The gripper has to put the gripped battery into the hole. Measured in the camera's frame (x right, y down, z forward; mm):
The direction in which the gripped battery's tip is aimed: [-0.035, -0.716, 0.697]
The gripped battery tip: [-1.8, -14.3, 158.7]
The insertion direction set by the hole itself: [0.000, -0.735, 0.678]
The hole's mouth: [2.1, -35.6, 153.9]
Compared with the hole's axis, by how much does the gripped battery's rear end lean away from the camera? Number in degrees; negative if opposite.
-2
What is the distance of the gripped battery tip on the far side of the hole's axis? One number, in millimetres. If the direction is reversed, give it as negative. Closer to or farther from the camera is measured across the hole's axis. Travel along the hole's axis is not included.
17.9
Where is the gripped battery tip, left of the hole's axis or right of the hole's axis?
left
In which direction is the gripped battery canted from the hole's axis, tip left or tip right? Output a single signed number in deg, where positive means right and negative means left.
-2
